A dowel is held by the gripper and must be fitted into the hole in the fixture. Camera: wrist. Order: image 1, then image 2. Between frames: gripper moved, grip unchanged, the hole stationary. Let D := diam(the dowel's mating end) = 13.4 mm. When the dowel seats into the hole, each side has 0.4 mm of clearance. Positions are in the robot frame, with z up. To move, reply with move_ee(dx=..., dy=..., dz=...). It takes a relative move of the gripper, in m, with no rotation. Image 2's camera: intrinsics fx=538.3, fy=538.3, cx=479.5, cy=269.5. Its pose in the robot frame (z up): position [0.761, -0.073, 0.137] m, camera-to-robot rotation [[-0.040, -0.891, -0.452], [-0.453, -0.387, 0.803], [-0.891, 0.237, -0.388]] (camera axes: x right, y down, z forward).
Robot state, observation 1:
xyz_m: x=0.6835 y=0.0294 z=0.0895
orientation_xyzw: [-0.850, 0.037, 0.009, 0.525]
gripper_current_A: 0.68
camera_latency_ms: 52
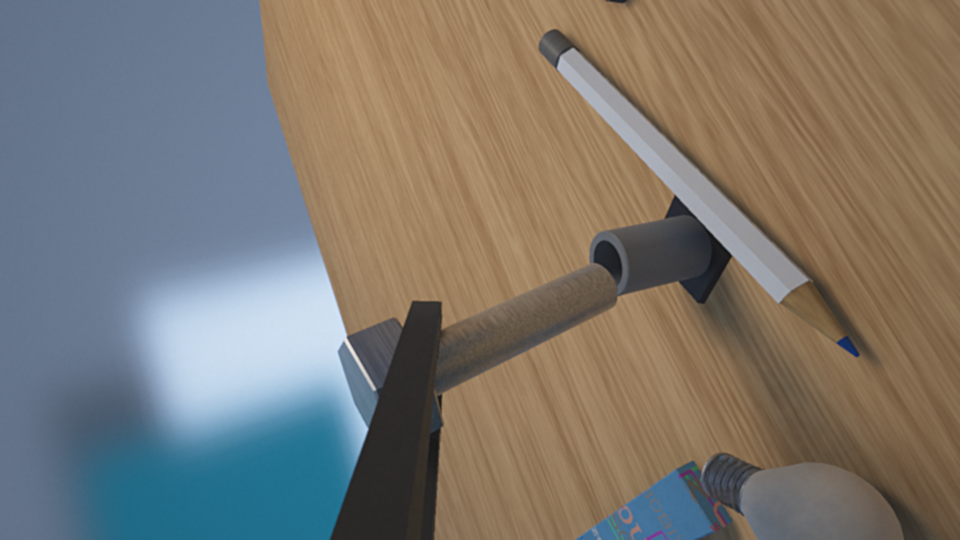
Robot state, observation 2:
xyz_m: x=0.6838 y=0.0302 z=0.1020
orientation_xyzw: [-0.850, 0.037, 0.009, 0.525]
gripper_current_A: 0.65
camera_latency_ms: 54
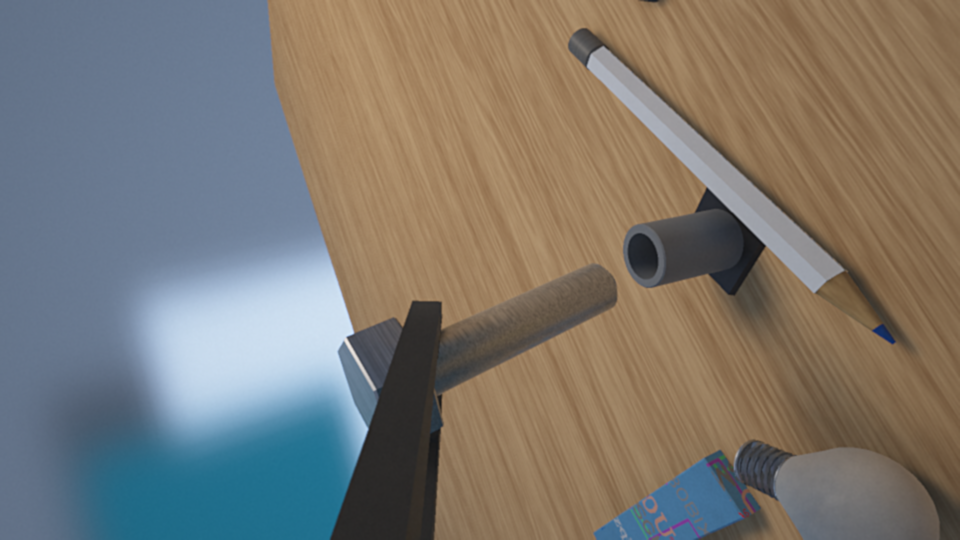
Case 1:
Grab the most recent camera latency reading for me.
54 ms
